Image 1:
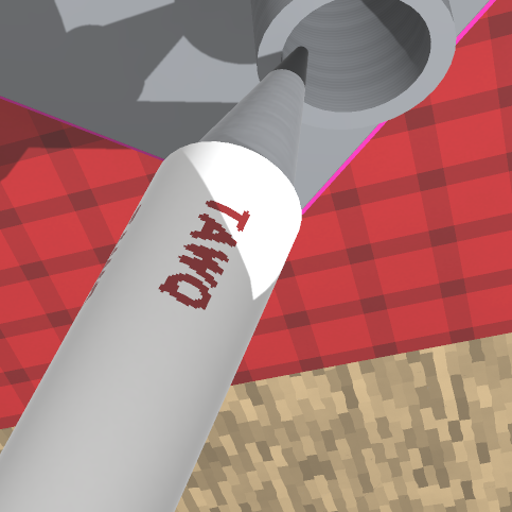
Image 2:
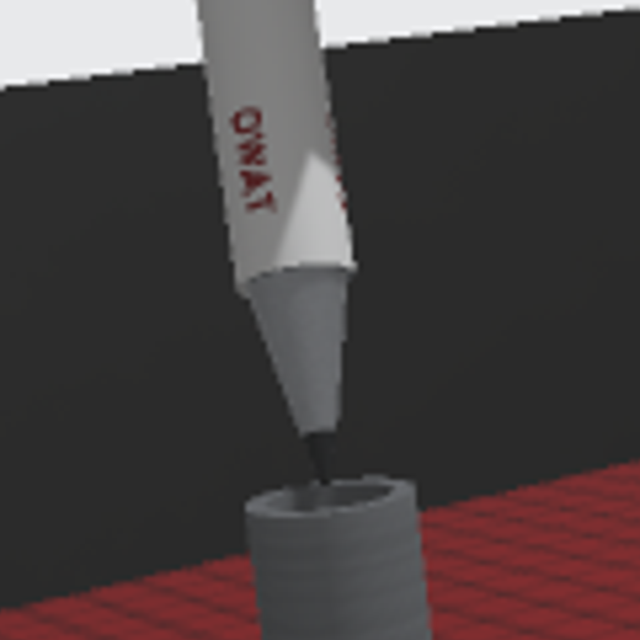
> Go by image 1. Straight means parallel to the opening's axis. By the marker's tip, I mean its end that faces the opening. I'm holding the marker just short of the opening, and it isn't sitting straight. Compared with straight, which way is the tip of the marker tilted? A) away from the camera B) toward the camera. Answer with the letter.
A
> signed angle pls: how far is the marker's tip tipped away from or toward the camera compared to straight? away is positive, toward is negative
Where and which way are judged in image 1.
+8°
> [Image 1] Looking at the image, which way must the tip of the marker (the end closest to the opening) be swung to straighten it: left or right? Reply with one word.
left
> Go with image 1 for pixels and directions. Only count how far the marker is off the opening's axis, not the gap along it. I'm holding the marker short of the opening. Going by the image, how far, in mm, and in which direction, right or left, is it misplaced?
6 mm, left
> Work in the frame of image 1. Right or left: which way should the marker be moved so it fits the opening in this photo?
right
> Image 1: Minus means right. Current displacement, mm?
6 mm
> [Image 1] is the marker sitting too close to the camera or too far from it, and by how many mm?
too close to the camera, 3 mm
